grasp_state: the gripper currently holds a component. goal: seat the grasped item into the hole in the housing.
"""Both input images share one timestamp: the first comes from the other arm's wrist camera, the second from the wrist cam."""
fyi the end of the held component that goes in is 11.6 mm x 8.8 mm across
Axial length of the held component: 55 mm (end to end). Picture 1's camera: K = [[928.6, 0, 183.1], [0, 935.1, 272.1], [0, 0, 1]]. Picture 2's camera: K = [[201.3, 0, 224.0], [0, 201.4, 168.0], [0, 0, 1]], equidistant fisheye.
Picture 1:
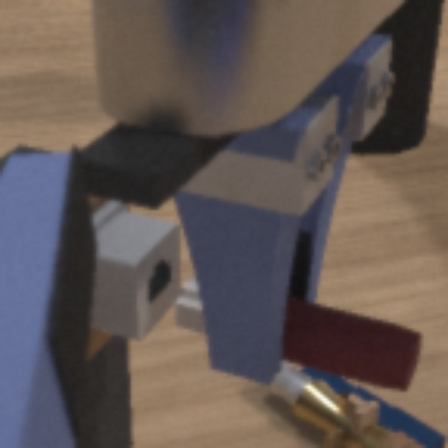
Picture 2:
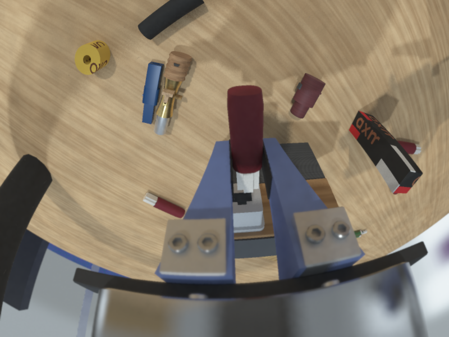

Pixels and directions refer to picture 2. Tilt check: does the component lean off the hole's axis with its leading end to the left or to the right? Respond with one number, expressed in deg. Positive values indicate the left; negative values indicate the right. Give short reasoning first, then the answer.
Leading end at (247, 185)
50 mm back along its center line: (245, 101)
If it were straight, that would be at (245, 101)
The difference has a component of 0.6 px to the left
At about 2.47 px/mm, that's 0.6 / 2.47 = 0.2 mm
Its back end leans asin(0.2 / 50) = 0° that way
Answer: 0

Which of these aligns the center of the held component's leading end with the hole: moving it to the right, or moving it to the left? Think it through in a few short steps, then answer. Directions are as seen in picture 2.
Leading end at (247, 185), hole at (241, 197)
Gap along the axis ≈ 8.7 mm
Pushed straight in, it lands at (247, 195)
Its miss has a component of 6.0 px to the right
Scale that way ≈ 1.69 px/mm
Offset = 6.0 / 1.69 = 3.6 mm
Answer: left
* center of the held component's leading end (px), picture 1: (185, 301)
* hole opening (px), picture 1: (159, 282)
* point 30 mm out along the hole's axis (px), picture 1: (274, 311)
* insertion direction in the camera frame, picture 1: [-0.90, -0.22, 0.37]
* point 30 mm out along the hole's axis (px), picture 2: (240, 158)
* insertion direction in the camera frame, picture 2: [0.09, 0.72, 0.68]
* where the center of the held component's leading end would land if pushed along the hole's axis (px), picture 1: (152, 293)
